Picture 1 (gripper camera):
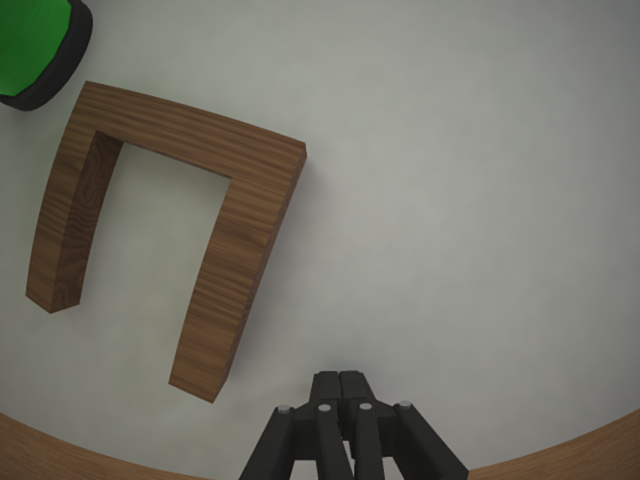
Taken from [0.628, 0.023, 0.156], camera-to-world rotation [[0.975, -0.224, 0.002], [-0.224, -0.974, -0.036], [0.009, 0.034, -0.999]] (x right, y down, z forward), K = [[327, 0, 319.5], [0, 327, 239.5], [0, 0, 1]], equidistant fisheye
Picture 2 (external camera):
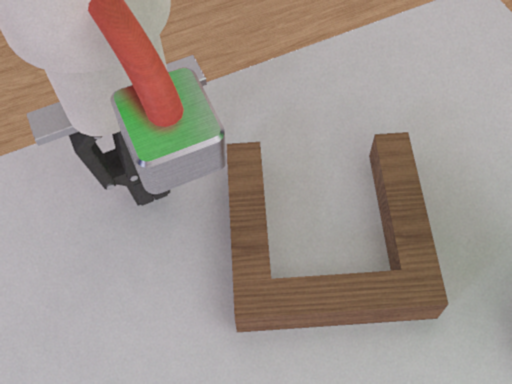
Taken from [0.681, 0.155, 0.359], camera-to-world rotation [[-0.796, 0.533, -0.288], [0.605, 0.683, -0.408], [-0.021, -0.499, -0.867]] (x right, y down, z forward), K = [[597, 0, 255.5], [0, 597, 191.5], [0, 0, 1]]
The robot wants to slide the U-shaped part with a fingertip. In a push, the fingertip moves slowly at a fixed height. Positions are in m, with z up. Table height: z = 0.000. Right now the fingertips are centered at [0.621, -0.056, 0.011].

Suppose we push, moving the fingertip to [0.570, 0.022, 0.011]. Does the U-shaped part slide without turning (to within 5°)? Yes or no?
Yes
